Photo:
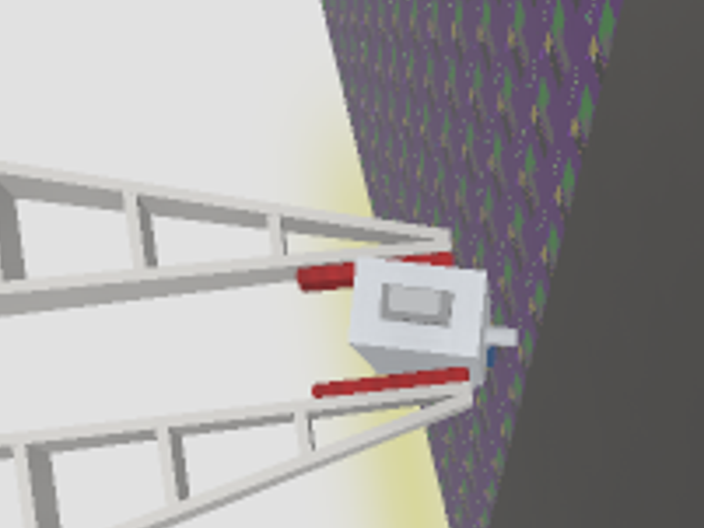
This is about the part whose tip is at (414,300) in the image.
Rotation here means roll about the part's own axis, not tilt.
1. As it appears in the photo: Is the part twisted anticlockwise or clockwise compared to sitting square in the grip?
Clockwise
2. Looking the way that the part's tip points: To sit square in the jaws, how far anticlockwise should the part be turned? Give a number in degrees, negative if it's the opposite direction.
-14.0
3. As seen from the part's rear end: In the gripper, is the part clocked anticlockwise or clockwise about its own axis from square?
Anticlockwise
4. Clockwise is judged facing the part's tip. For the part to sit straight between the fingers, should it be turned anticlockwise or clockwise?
Anticlockwise
